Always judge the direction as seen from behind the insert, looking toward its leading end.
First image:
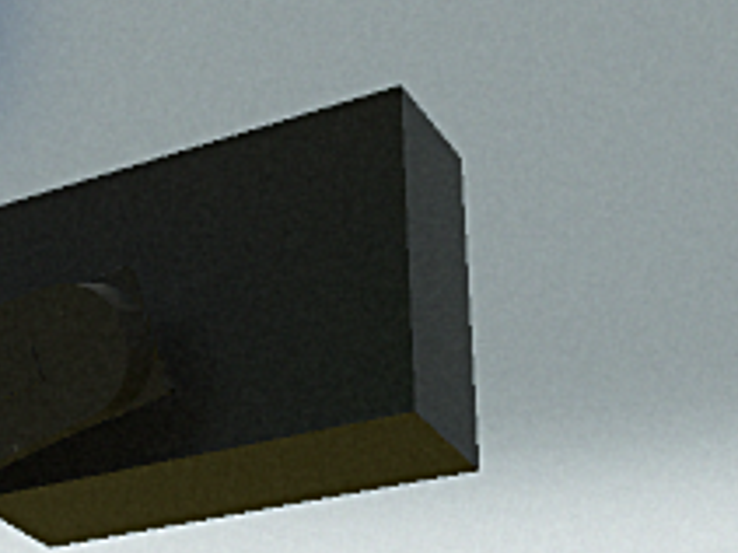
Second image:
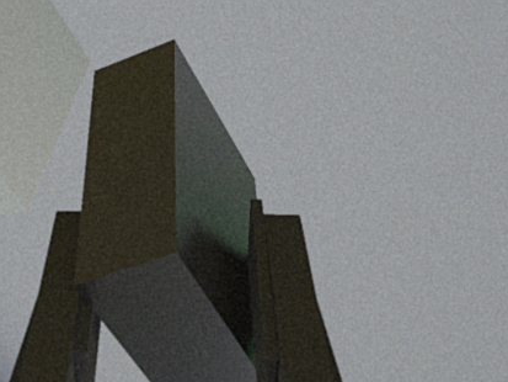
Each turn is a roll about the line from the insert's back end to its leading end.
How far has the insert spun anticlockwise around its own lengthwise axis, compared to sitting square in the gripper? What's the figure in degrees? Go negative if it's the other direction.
26
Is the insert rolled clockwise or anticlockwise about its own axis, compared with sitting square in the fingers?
anticlockwise
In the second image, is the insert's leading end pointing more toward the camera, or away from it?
away
